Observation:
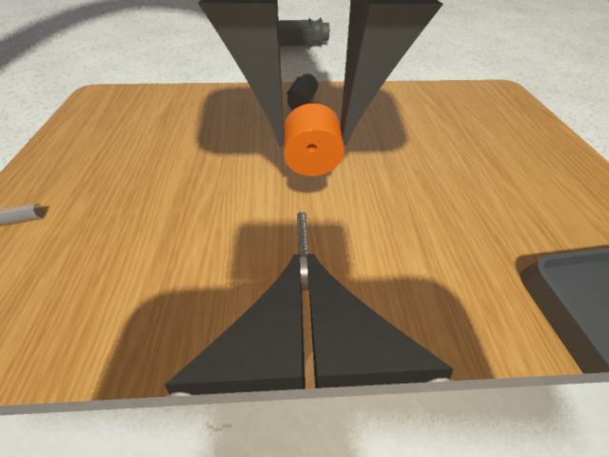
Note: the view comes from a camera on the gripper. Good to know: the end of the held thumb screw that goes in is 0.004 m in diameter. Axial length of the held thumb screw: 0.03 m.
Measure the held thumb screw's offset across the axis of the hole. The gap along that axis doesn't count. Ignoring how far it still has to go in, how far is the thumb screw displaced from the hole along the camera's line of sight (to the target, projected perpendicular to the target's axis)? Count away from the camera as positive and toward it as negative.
+7.4 mm
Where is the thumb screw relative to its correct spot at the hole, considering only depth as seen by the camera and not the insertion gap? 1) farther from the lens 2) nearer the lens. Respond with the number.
1
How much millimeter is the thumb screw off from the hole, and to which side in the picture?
6.2 mm to the left
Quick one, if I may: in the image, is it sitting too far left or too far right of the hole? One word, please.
left
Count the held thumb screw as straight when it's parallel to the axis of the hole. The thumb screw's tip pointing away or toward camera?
toward
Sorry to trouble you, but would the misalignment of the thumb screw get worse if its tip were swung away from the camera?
No
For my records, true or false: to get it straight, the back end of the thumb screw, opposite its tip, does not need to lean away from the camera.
True
